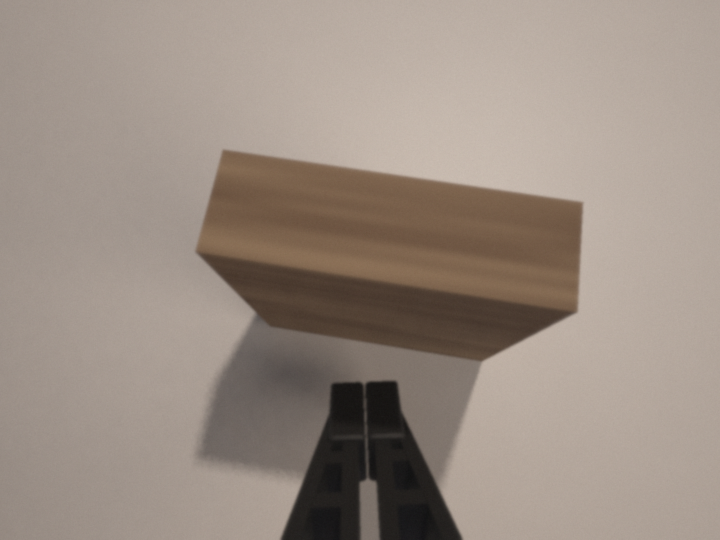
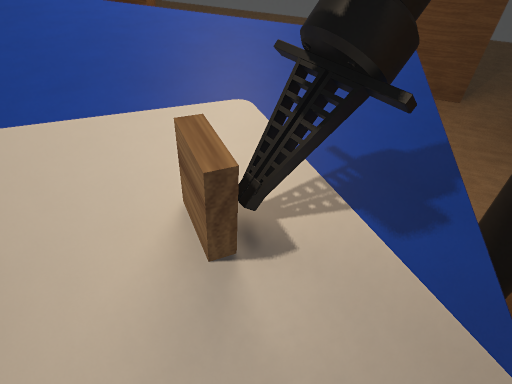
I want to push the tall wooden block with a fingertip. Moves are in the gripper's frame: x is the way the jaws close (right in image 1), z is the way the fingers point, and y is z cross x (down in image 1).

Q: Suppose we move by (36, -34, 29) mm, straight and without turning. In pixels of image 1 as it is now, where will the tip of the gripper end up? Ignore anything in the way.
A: (503, 214)

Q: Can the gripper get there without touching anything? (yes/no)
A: no
